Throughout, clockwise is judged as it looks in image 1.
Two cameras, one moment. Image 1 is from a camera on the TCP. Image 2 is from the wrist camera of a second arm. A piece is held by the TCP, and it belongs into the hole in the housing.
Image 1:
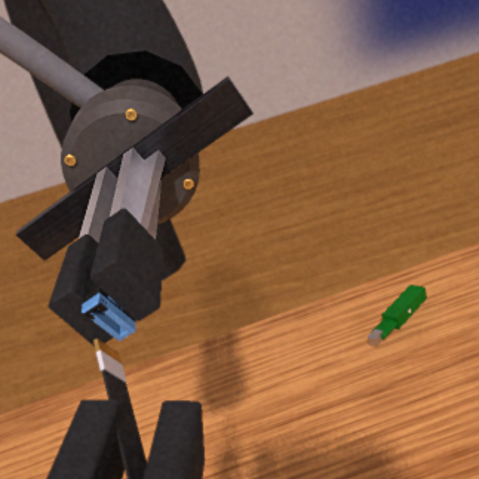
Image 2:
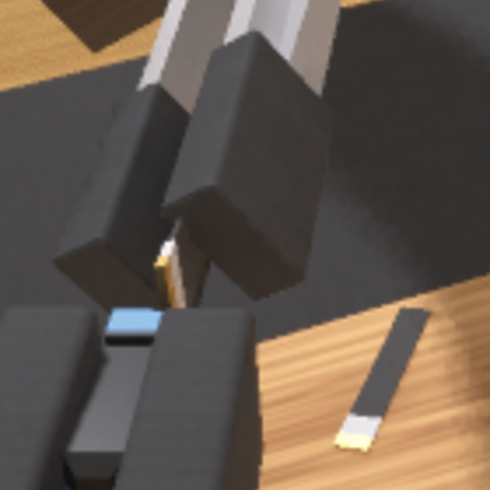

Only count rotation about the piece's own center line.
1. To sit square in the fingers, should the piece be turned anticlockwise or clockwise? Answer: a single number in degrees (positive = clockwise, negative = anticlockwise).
22
